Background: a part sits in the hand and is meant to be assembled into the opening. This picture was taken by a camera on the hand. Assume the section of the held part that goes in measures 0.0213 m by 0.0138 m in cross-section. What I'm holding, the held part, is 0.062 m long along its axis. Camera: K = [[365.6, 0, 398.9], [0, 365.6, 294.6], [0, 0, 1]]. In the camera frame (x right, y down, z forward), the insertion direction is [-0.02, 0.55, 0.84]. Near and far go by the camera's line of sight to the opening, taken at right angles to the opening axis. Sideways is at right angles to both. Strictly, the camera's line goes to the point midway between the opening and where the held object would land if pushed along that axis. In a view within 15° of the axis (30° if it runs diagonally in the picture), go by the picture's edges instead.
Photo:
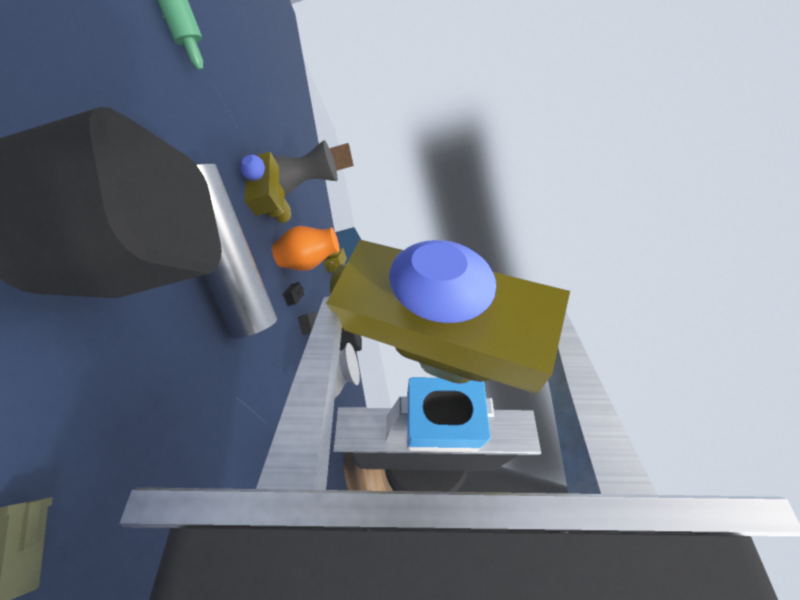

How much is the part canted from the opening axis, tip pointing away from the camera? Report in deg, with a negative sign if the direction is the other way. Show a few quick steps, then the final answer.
Tip at (448, 361)
50 mm back along its center line: (441, 291)
If it were straight, that would be at (476, 275)
The difference has a component of 23.9 px towards the camera
At about 3.53 px/mm, that's 23.9 / 3.53 = 6.8 mm
Its rear end leans asin(6.8 / 50) = 8° that way, so its tip points away from the camera
Answer: 8
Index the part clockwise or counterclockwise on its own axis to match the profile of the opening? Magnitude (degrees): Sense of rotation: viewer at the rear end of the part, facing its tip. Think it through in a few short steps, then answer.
Across its tip, its midline runs from (421, 352) to (476, 370)
Matched to the opening, that would run from (419, 362) to (477, 359)
So it's rolled about 22° clockwise
Answer: counterclockwise, 22°
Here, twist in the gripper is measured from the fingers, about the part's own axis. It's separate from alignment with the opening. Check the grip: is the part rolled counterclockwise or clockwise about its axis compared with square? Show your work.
Across its tip, its midline runs from (421, 352) to (476, 370)
Square in the fingers, that would run from (419, 362) to (477, 360)
So it's rolled about 21° clockwise
Answer: clockwise
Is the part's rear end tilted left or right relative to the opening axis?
left
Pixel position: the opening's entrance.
(447, 407)
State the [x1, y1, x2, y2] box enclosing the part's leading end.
[420, 340, 477, 383]
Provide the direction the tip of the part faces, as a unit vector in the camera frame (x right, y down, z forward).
[0.15, 0.48, 0.87]
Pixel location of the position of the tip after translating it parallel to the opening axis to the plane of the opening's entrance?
(434, 404)
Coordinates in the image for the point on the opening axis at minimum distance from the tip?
(466, 365)
